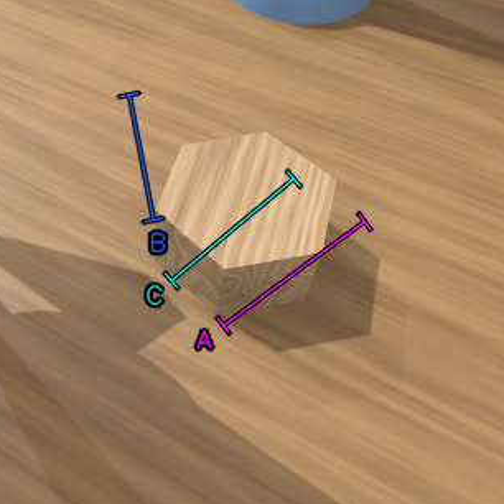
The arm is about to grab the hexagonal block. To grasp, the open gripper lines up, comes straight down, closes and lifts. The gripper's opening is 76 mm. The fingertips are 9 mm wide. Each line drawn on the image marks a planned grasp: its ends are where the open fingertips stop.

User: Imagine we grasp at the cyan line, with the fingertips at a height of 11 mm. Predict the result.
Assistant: It's held firmly, and lifts cleanly.
